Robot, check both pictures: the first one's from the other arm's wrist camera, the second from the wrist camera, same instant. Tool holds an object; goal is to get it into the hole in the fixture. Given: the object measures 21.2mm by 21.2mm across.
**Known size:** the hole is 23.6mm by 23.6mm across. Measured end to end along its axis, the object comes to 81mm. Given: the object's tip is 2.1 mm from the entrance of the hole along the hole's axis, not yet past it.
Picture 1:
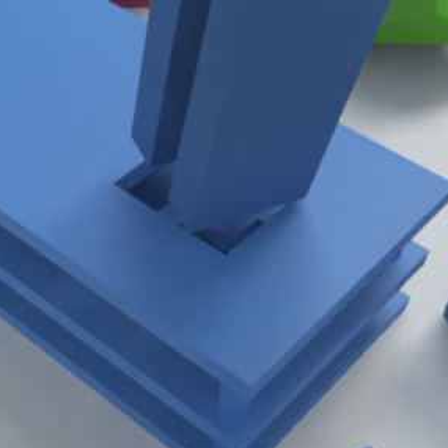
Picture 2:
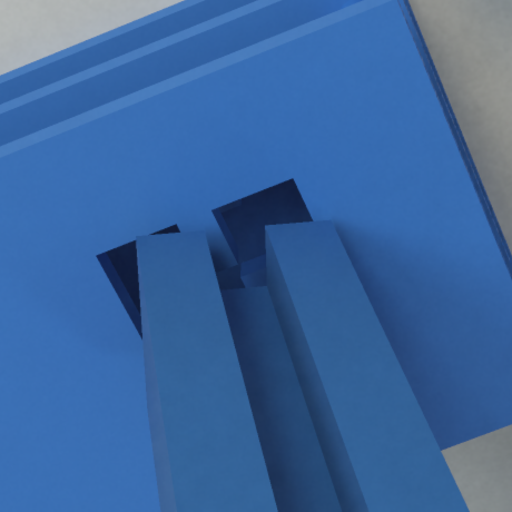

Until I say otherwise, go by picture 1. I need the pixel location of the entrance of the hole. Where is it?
(214, 181)
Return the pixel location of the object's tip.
(216, 171)
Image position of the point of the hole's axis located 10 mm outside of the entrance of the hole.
(220, 131)
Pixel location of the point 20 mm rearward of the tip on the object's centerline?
(243, 73)
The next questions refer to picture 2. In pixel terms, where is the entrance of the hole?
(237, 303)
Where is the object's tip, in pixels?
(237, 311)
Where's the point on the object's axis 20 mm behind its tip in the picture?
(261, 400)
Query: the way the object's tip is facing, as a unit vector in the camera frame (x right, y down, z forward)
[-0.22, -0.36, 0.91]
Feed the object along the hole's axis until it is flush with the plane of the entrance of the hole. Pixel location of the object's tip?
(237, 302)
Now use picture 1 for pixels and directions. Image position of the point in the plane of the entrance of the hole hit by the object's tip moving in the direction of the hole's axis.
(215, 180)
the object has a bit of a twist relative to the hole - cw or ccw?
cw
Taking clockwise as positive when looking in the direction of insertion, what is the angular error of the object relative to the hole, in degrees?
22°
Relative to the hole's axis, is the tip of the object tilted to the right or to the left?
Left
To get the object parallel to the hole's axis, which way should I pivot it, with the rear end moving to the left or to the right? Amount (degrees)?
7 degrees left
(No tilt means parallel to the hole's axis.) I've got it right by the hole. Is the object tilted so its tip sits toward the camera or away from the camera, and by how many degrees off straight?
Tip away from the camera, 6°
